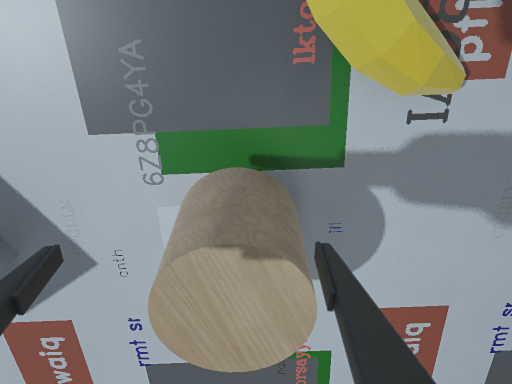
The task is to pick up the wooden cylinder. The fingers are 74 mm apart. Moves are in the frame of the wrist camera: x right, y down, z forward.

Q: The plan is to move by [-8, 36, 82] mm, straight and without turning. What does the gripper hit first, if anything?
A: The wooden cylinder

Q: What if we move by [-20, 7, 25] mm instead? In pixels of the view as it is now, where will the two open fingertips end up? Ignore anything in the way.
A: [41, 259] and [248, 257]

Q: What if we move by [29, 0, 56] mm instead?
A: [193, 231] and [359, 230]

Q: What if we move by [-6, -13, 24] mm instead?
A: [80, 204] and [288, 202]

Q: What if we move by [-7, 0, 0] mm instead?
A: [37, 252] and [290, 249]
